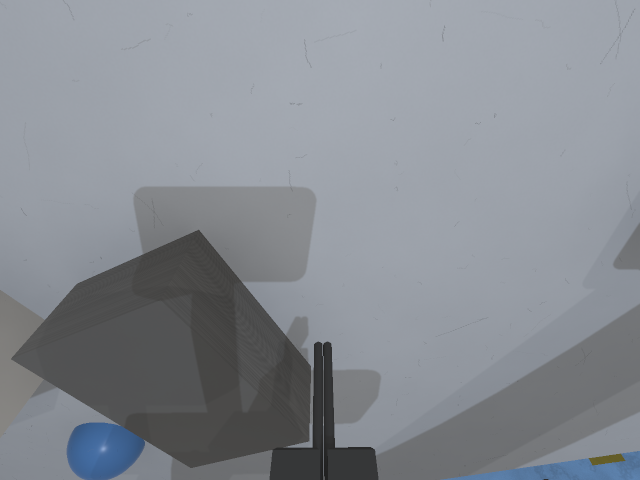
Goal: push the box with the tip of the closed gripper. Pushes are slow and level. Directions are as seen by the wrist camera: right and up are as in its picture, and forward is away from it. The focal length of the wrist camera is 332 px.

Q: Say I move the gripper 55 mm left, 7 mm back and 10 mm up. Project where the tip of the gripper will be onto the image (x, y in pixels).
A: [178, 332]

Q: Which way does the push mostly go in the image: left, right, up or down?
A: left

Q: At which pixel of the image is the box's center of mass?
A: [194, 363]

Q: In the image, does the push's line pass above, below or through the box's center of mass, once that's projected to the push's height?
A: Above it

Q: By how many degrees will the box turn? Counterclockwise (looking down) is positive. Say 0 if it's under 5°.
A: 17

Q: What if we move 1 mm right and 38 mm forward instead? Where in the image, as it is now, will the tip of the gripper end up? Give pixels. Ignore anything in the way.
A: [323, 327]

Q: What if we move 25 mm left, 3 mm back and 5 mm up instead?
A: [258, 342]

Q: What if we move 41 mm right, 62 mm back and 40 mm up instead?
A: [521, 261]

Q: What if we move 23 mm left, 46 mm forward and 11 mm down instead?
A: [279, 343]

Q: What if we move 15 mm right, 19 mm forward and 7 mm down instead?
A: [355, 353]

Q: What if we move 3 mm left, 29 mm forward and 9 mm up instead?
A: [316, 314]

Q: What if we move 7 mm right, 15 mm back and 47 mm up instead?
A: [343, 234]
